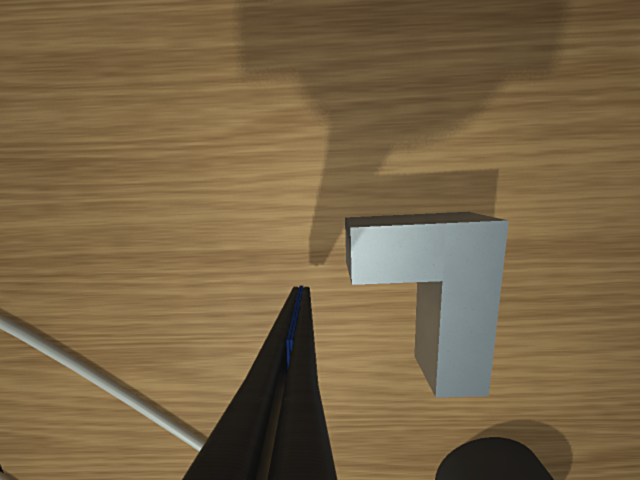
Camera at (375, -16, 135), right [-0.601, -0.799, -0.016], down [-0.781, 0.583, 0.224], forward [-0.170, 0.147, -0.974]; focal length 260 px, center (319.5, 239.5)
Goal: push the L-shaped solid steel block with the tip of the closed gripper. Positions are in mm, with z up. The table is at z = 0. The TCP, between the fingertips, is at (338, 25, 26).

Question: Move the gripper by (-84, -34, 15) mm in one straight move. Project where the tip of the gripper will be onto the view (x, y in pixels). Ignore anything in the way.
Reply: (478, 417)

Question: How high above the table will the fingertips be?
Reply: 41 mm

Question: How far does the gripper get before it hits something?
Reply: All the way
